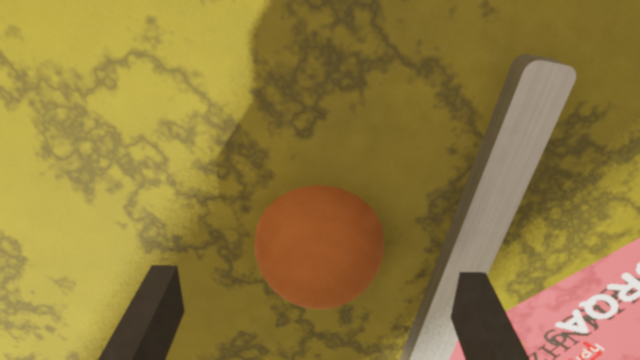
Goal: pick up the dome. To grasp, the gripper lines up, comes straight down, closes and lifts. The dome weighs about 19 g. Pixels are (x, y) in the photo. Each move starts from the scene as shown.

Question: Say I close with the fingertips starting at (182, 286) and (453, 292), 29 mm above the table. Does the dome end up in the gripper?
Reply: No.

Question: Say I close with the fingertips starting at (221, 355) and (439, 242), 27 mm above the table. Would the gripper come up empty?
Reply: Yes
